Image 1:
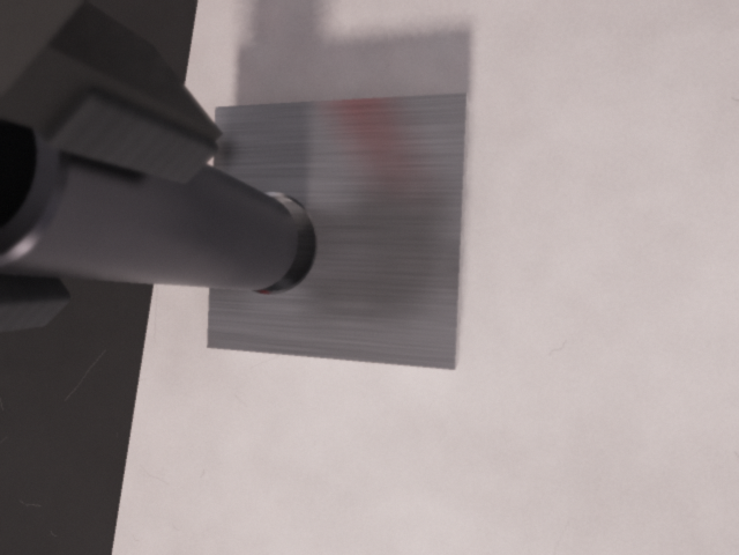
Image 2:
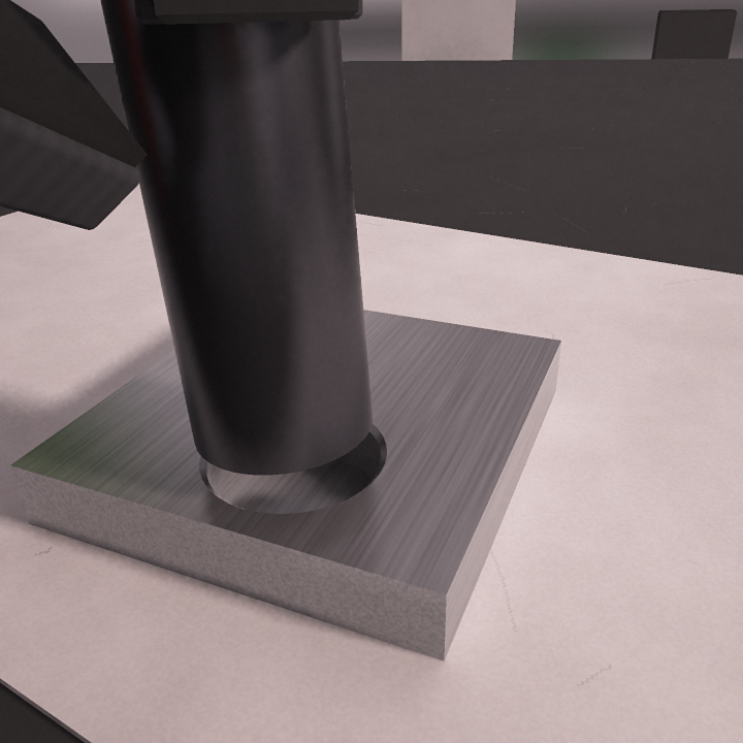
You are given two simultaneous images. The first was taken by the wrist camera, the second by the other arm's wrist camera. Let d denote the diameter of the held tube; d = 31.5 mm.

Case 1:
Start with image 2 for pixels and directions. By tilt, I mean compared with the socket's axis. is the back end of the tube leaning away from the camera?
yes

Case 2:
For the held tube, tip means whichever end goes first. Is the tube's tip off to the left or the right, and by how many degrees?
The right, 2°

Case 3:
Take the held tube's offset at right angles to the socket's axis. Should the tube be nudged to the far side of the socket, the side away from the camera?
Yes

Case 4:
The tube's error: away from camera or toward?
Toward the camera.

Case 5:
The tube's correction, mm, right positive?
1.2 mm

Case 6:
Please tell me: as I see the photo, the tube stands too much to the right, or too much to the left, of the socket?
Too much to the left
